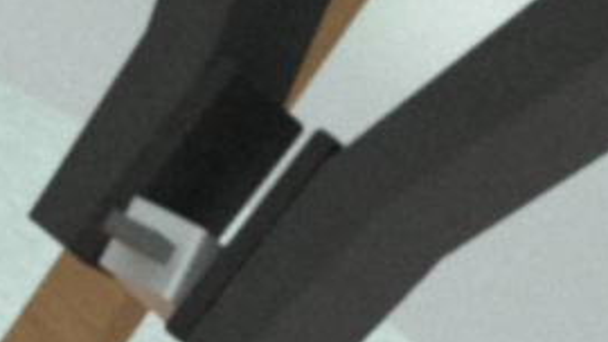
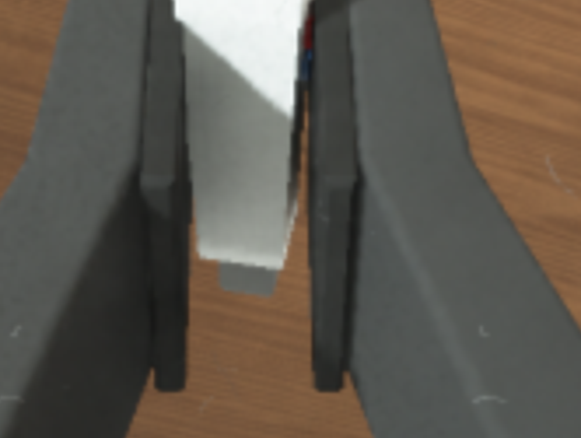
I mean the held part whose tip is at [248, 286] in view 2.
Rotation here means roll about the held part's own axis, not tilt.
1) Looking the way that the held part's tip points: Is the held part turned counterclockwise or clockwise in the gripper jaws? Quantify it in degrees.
Clockwise, 11°
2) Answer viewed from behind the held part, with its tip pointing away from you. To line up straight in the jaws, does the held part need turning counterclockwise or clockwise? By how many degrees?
Counterclockwise, 11°
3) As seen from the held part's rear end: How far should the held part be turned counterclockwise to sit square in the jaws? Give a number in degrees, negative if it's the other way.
+11
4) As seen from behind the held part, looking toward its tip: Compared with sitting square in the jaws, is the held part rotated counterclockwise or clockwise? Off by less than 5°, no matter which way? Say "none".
Clockwise
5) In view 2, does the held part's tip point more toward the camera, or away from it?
Away
